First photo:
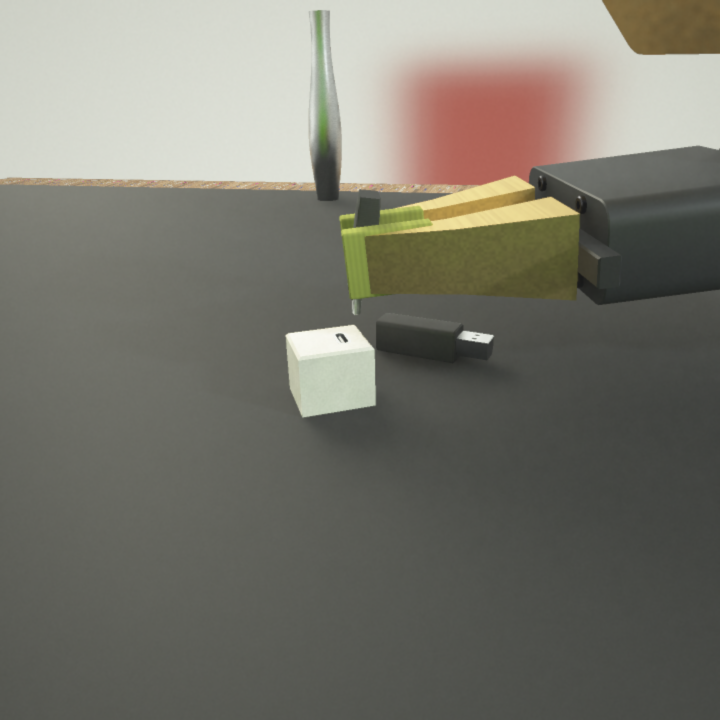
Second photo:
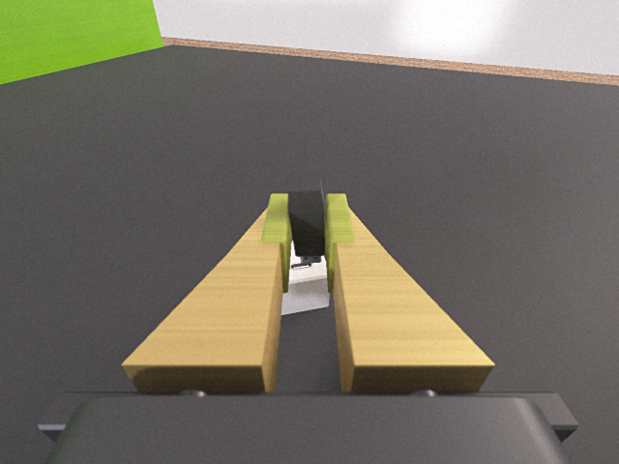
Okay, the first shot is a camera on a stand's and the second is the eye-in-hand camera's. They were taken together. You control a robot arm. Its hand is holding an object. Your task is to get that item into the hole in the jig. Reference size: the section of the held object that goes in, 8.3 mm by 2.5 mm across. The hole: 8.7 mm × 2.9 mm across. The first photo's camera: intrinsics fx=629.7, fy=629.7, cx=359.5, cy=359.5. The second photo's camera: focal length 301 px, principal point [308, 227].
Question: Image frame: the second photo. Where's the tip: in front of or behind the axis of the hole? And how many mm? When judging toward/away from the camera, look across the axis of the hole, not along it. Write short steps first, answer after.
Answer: The second photo: tip at [311, 261], hole at [301, 265]
The first photo: tip at [355, 309], hole at [341, 338]
Let g be the gap along the axis, d the offset away from the second photo's camera, and s the offset to the right in the second photo
s ≈ 3.9 mm
In the second photo it looks 1.8 mm out along the axis: 0.68 g + 0.73 d - 0.02 s = 1.8
In the first photo it looks 5.0 mm across the axis (right is positive): -1.0 d = 5.0
Solving: g = 8.1 mm, d = -5.0 mm
=> In front, 5.0 mm

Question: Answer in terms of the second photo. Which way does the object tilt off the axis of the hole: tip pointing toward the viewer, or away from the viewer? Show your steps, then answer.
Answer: If it were straight, the object would be seen about 44° from end-on
It's seen about 36° from end-on
Its top leans 44 - 36 = 8° toward the viewer, so its tip points away from the viewer
=> Away

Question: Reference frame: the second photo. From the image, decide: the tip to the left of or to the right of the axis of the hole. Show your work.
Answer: Tip at [311, 261], hole at [301, 265]
Gap along the axis ≈ 8.1 mm
Pushed straight in, it lands at [310, 275]
Its miss has a component of 9.5 px to the right
Scale that way ≈ 2.45 px/mm
Offset = 9.5 / 2.45 = 3.9 mm
=> Right

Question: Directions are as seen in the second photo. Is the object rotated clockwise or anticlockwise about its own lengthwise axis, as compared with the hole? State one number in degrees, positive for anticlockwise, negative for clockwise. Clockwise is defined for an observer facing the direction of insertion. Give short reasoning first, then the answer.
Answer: Across its tip, its midline runs from [300, 261] to [321, 260]
Matched to the hole, that would run from [300, 263] to [321, 258]
So it's rolled about 13° clockwise
=> -13
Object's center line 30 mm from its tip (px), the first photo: [366, 219]
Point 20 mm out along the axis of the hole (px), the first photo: [339, 278]
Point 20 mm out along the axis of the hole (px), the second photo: [301, 228]
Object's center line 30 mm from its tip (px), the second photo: [306, 203]
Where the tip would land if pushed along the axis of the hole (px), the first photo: [356, 332]
